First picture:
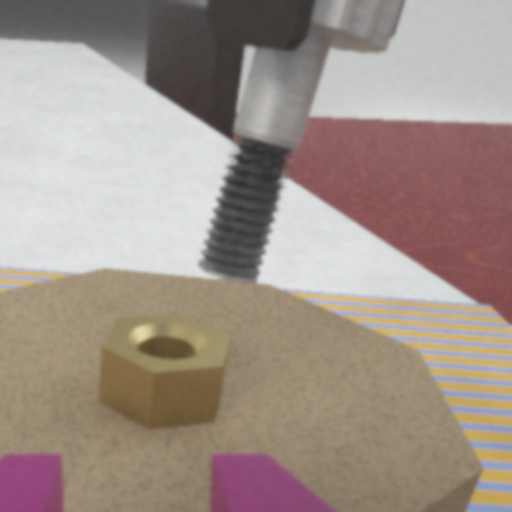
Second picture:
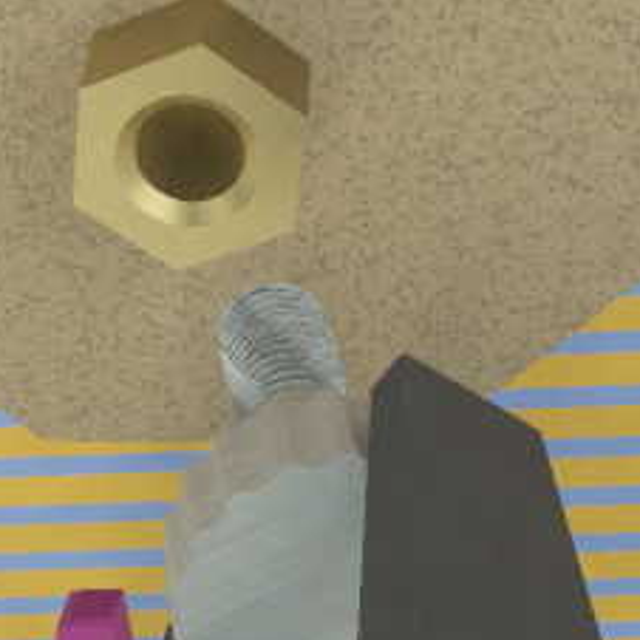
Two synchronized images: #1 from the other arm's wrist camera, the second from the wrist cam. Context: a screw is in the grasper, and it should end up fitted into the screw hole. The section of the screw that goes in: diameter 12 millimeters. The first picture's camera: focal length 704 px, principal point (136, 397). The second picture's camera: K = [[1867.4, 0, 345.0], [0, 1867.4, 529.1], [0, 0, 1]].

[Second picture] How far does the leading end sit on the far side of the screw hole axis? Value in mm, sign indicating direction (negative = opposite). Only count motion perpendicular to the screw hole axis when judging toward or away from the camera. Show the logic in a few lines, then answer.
The second picture: leading end at (271, 329), screw hole at (188, 162)
The first picture: leading end at (227, 273), screw hole at (167, 340)
Let g be the gap along the axis, d the offset away from the second picture's camera, and s the offset to the right in the second picture
s ≈ 10.5 mm
In the second picture it looks 16.0 mm out along the axis: 0.5 g + 0.86 d - 0.04 s = 16.0
In the first picture it looks 13.3 mm out along the axis: 0.9 g - 0.44 d - 0.05 s = 13.3
Solving: g = 19.2 mm, d = 7.9 mm
Answer: +7.9
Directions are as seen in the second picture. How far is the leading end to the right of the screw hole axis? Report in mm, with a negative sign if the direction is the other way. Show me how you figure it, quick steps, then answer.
Leading end at (271, 329), screw hole at (188, 162)
Gap along the axis ≈ 19.3 mm
Pushed straight in, it lands at (276, 232)
Its miss has a component of 93.7 px right
Scale that way ≈ 8.92 px/mm
Offset = 93.7 / 8.92 = 10.5 mm
Answer: +10.5
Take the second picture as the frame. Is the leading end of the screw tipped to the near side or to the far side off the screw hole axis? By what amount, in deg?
far side, 9 degrees
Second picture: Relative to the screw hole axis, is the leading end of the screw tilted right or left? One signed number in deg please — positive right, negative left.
-8
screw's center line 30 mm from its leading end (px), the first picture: (277, 100)
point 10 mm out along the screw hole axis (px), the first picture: (172, 296)
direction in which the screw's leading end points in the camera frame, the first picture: [-0.23, 0.89, 0.39]
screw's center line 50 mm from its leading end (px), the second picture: (341, 594)
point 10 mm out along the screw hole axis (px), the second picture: (182, 209)
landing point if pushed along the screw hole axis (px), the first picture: (213, 365)
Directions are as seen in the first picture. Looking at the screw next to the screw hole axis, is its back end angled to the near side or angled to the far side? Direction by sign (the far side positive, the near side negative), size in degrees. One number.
+9
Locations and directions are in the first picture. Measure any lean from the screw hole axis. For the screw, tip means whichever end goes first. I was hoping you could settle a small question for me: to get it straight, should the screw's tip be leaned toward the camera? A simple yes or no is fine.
No
